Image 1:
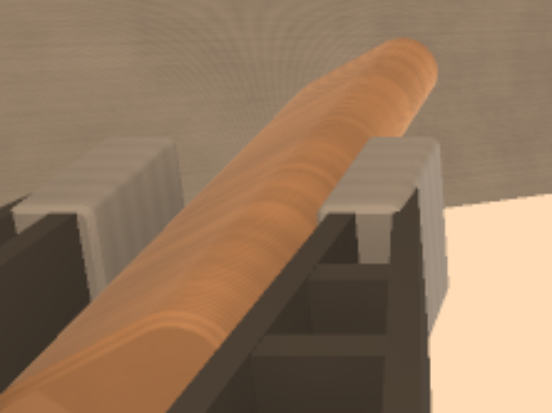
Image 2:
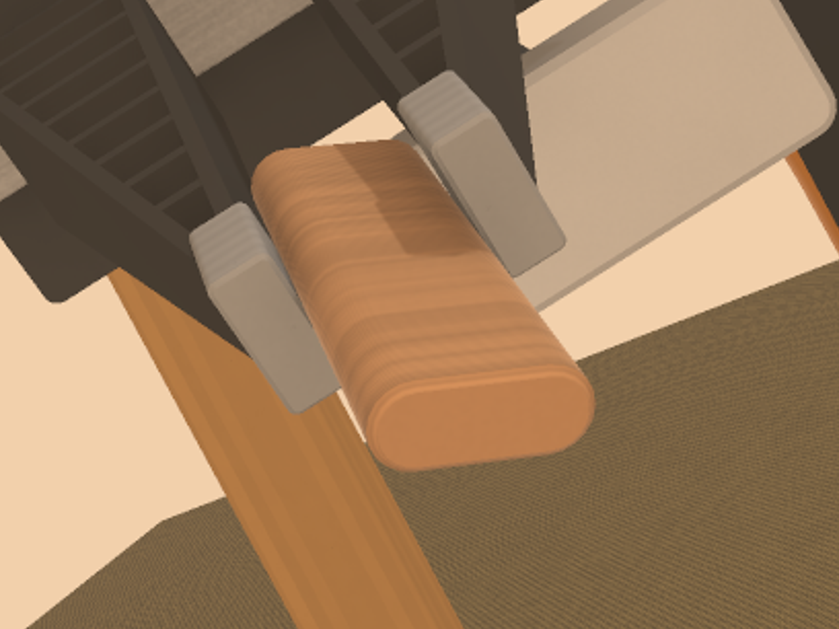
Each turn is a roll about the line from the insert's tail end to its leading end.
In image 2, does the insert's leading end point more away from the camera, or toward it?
toward
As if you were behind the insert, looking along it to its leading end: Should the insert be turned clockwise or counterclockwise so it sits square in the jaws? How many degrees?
clockwise, 29°
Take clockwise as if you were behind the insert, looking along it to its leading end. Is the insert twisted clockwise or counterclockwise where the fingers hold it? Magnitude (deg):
counterclockwise, 29°
